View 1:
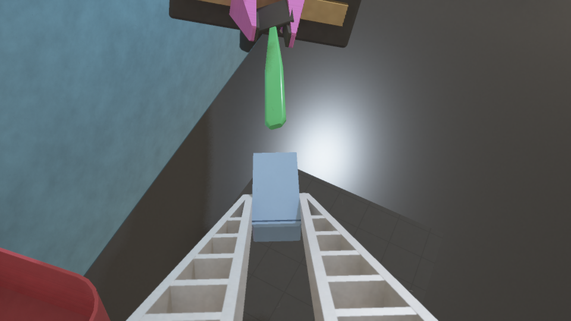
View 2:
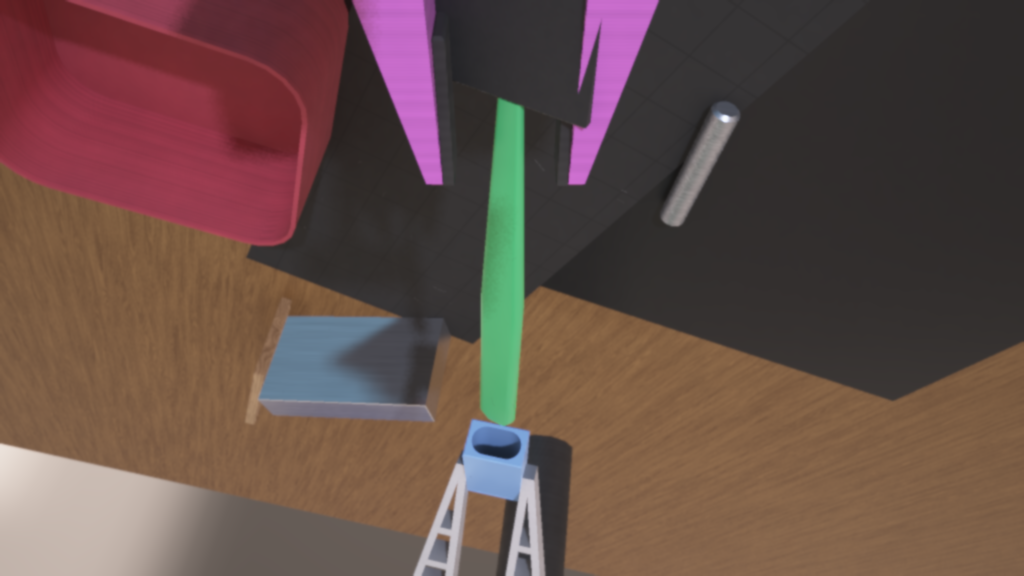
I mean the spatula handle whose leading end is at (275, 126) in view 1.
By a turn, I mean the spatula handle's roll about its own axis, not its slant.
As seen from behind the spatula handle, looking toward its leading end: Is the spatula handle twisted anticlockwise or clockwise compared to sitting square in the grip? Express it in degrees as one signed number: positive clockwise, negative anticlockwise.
+30
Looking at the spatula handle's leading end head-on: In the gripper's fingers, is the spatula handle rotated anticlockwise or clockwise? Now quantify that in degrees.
anticlockwise, 30°
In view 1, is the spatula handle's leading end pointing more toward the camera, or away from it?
toward
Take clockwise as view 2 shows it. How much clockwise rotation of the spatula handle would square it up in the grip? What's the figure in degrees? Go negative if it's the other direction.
-30
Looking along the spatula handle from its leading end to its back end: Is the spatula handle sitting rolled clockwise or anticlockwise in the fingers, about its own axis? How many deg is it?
anticlockwise, 30°
